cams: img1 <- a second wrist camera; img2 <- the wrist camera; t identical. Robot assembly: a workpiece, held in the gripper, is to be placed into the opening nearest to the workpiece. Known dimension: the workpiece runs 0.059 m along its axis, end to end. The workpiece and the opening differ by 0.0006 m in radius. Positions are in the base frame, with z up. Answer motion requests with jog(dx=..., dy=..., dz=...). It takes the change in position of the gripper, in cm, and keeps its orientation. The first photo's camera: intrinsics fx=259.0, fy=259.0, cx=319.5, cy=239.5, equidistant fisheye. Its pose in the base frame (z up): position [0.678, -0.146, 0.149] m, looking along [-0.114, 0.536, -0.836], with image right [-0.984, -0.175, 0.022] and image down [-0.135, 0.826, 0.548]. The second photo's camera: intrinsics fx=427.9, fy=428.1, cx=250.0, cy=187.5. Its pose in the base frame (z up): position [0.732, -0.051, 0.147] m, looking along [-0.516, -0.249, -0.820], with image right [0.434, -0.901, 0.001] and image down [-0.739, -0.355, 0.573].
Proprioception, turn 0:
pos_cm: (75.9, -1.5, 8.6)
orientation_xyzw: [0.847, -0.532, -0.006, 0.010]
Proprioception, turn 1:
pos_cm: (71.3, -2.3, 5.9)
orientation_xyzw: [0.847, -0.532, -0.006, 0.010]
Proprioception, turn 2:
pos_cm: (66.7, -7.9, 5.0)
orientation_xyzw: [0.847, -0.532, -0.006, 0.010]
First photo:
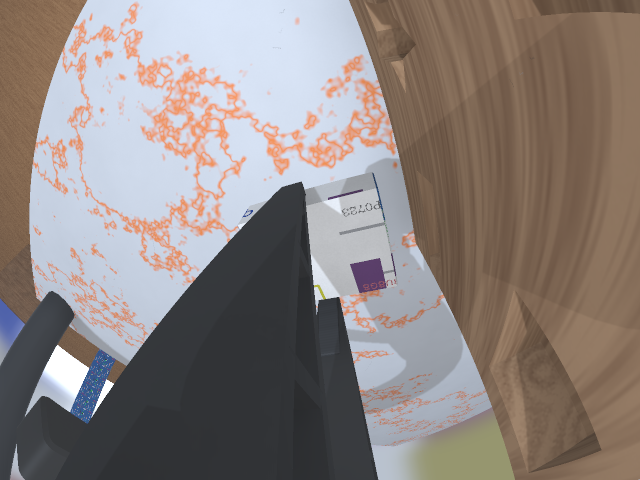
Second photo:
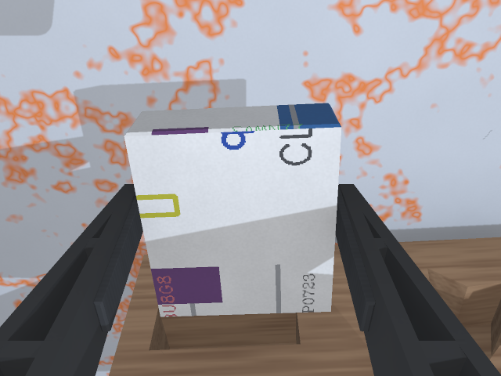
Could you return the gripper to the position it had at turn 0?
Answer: jog(dx=9.2, dy=6.4, dz=3.6)
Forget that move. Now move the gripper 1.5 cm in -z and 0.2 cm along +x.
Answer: jog(dx=0.2, dy=0.0, dz=-1.5)
